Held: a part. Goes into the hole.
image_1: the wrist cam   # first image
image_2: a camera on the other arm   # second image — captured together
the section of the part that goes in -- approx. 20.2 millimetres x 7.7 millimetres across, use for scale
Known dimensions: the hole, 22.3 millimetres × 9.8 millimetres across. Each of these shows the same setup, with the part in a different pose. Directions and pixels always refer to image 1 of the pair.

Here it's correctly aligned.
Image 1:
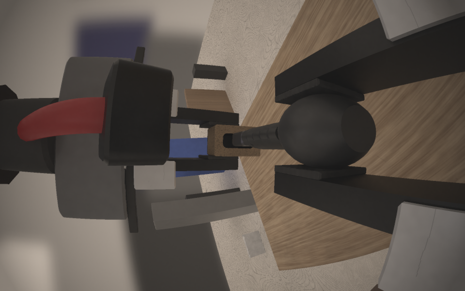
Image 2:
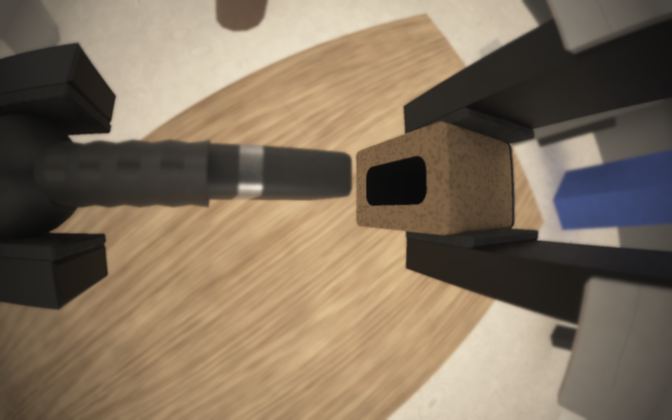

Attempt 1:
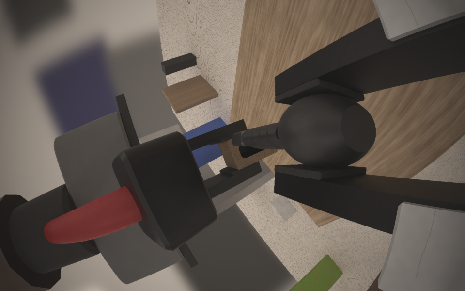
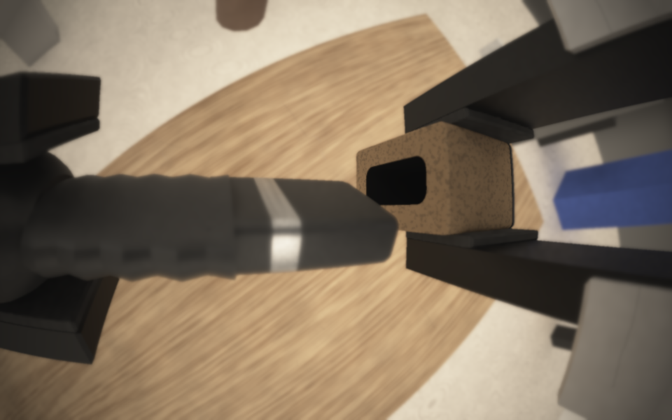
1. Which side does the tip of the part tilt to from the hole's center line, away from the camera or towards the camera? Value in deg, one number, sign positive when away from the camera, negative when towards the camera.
0

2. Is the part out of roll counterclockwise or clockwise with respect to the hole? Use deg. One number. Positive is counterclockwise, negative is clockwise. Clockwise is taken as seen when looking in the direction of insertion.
-23

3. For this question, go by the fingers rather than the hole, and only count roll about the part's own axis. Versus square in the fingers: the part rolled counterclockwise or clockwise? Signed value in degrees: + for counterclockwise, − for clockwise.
0

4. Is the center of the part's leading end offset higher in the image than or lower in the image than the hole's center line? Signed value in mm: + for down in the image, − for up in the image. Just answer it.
-4.3

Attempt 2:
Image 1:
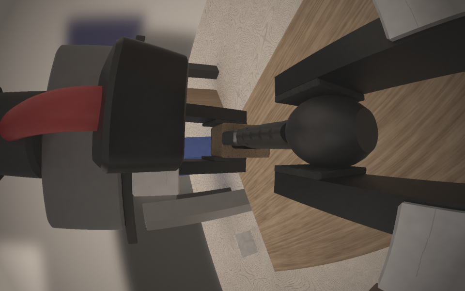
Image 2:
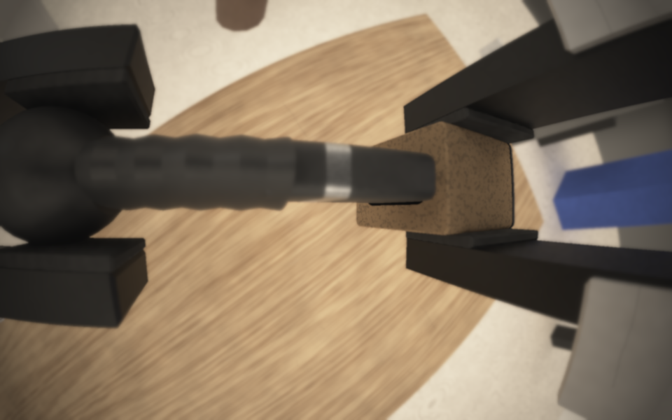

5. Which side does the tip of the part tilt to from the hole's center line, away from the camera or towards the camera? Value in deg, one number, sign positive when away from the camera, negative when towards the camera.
-6

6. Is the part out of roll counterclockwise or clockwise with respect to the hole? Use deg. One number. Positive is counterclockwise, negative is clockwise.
0

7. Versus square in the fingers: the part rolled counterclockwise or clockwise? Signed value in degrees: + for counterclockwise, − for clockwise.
0

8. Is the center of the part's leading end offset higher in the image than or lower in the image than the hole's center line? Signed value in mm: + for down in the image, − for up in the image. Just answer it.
-1.7
